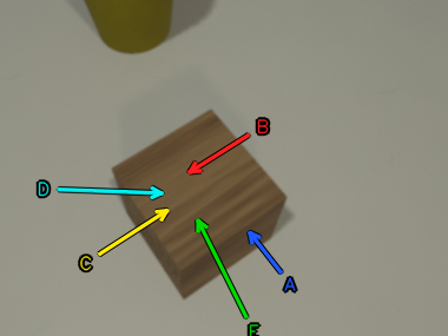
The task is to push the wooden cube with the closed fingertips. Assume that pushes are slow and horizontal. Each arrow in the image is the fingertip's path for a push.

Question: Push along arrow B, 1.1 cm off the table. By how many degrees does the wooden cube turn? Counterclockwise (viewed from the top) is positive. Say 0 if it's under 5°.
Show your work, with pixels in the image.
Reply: The push goes from [248, 135] to [189, 171].
In the image, it goes mostly left.
The center of mass is at [197, 206]. Projected to the push's height, it's at [197, 219].
The push's line passes above the center of mass.
Pushing left, above the center of mass, turns it counterclockwise.
Answer: 20
